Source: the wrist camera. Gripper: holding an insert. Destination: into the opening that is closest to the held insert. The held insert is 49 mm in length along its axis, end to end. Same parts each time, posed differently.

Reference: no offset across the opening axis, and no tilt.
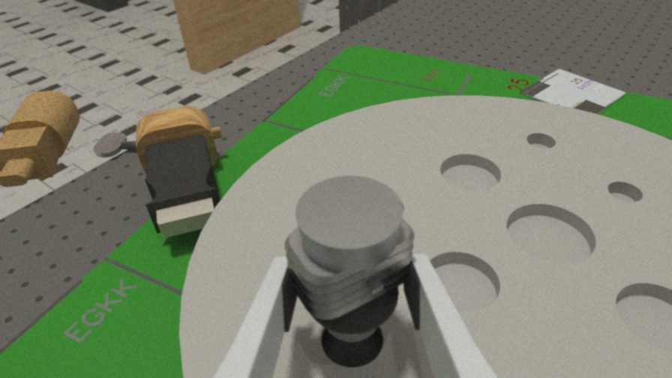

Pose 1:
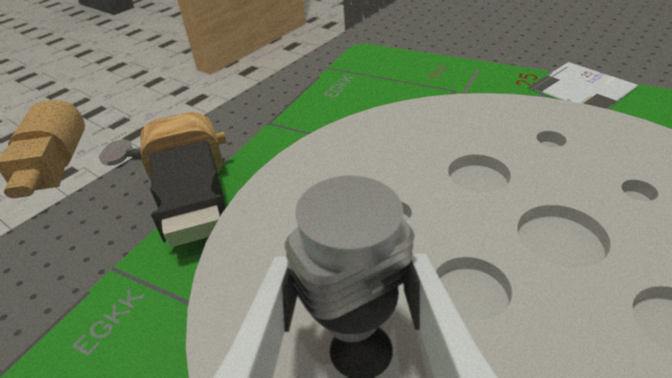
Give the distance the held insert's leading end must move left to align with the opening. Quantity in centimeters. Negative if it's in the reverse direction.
-0.24
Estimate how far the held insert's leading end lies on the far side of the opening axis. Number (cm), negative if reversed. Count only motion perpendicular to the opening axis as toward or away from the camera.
0.45
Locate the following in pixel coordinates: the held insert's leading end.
(351, 318)
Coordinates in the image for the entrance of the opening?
(361, 349)
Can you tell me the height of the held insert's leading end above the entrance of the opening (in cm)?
1.19 cm

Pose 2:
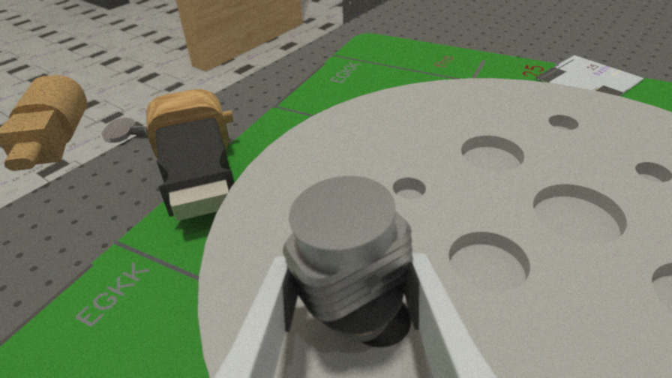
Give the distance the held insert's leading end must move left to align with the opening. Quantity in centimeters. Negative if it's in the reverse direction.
-0.58
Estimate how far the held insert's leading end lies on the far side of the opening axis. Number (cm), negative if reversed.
-0.10
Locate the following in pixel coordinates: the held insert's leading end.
(361, 318)
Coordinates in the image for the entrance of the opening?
(378, 318)
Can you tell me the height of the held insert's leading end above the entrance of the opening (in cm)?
0.10 cm

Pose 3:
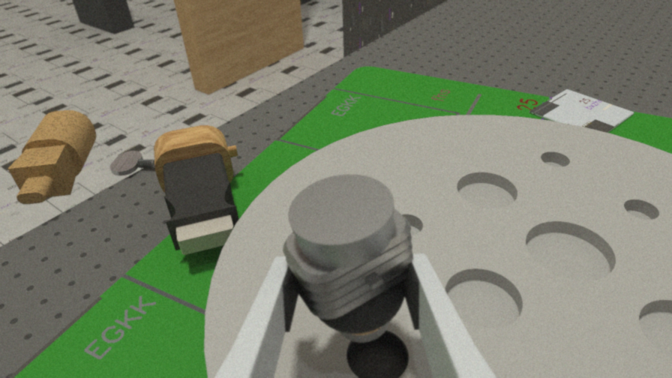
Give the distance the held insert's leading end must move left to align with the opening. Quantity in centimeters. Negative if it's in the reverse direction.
-0.51
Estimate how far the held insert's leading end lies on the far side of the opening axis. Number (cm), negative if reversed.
0.19
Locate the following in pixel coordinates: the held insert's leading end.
(362, 319)
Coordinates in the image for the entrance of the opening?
(377, 354)
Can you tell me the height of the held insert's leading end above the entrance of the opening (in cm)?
1.71 cm

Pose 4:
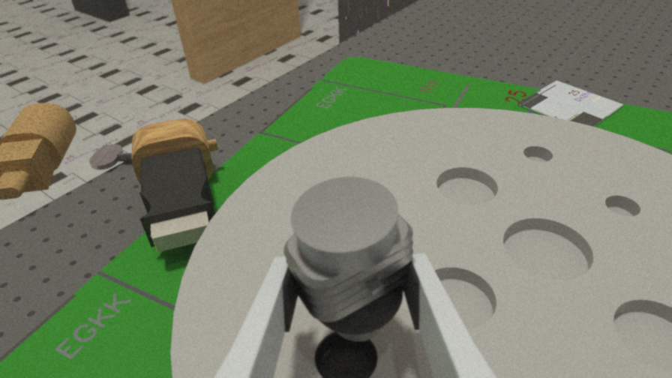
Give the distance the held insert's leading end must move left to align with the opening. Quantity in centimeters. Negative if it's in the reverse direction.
0.48
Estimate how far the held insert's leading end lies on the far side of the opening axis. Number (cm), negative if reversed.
0.55
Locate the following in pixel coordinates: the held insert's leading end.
(359, 317)
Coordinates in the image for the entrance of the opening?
(346, 356)
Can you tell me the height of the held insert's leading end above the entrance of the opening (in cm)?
1.42 cm

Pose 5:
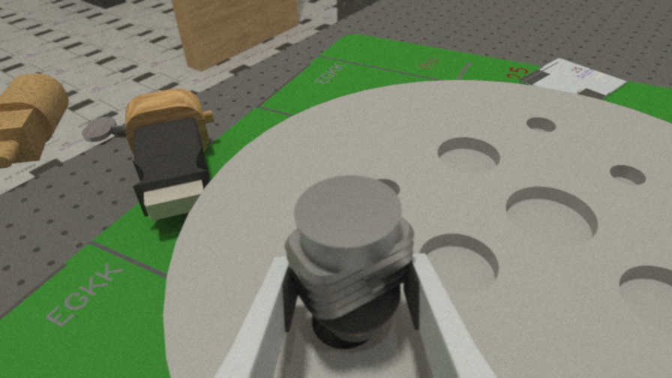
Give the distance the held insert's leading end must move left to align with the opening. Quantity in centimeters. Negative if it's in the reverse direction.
0.36
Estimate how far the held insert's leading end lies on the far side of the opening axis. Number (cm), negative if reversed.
0.00
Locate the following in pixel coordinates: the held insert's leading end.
(355, 318)
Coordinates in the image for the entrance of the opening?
(344, 319)
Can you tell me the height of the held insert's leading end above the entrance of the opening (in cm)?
0.05 cm

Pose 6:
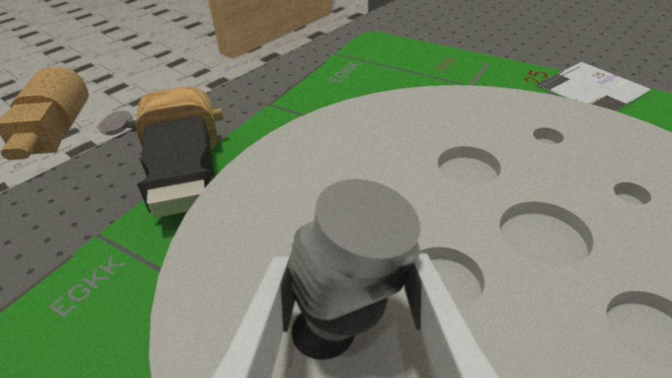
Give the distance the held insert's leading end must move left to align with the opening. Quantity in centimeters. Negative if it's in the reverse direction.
0.33
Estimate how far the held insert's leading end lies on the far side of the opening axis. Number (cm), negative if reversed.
0.14
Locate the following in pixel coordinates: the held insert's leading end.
(332, 316)
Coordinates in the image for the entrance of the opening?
(323, 330)
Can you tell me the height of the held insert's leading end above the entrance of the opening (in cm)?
0.52 cm

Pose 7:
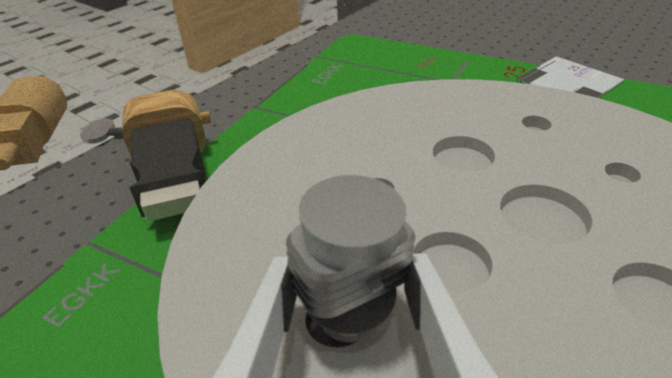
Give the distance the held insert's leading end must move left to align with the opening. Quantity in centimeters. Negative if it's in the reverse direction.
0.34
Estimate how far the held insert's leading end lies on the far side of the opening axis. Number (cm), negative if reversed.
-0.09
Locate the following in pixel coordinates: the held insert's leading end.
(347, 319)
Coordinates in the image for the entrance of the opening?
(337, 318)
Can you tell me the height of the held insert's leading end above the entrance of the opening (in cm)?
0.05 cm
